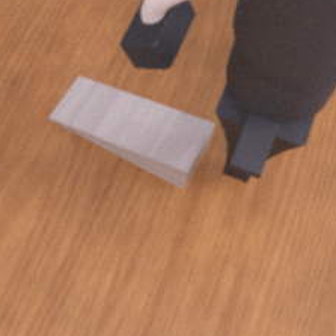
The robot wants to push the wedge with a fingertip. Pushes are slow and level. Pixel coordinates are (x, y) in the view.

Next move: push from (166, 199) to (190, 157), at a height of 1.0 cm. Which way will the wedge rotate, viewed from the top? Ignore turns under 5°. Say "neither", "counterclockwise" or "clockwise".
counterclockwise

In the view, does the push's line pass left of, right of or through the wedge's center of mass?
Right of it

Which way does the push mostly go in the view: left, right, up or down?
up
